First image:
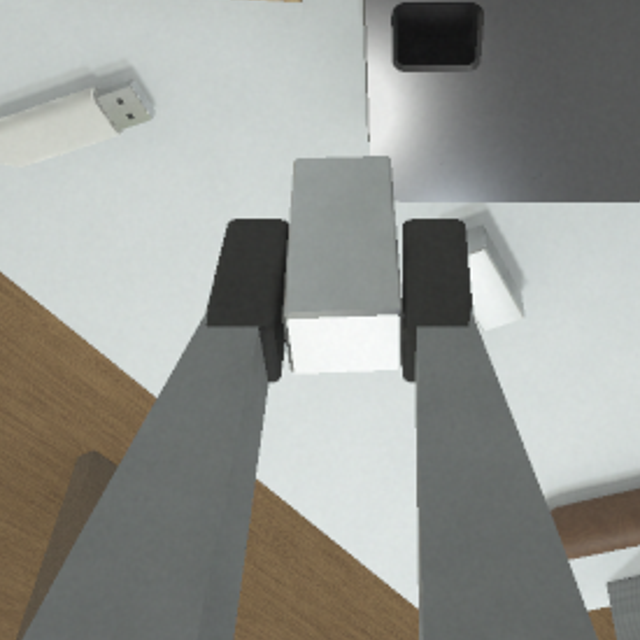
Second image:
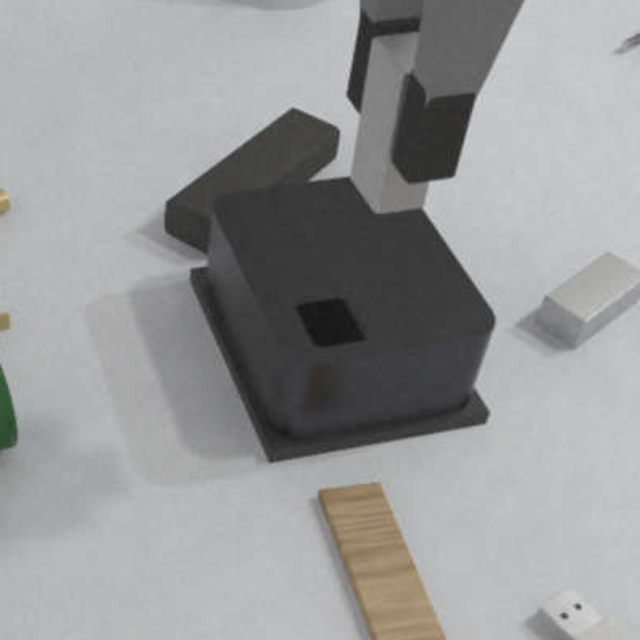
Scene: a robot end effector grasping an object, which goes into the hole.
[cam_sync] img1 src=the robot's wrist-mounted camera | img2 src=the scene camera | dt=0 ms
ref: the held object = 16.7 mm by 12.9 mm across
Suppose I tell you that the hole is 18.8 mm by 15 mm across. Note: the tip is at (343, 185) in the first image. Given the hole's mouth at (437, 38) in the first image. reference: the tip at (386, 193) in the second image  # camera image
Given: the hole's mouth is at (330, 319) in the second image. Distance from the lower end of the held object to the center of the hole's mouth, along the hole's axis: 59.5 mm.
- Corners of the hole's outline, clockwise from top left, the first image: (396, 7), (479, 7), (475, 67), (396, 67)
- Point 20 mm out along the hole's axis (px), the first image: (440, 82)
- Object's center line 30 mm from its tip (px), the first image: (344, 305)
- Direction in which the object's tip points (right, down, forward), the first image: [-0.06, -0.69, 0.72]
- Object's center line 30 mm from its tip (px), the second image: (407, 82)
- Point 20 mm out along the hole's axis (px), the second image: (341, 267)
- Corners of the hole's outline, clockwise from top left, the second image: (295, 301), (342, 294), (367, 337), (317, 345)
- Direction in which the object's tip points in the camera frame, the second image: [-0.01, 0.74, 0.68]
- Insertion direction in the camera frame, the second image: [-0.02, 0.70, 0.71]
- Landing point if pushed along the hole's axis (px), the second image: (347, 364)
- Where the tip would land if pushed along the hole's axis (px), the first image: (357, 29)
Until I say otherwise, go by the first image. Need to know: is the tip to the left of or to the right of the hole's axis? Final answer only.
Left
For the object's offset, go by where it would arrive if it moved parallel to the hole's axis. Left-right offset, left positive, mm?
18.5 mm
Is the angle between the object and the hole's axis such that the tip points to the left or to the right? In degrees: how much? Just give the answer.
Left, 3 degrees
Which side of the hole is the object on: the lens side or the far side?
the lens side
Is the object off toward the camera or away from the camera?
toward the camera
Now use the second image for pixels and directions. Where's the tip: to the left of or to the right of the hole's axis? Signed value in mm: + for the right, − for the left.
7.2
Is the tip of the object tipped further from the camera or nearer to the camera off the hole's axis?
Nearer
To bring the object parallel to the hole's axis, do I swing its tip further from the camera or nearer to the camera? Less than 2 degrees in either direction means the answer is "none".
Further
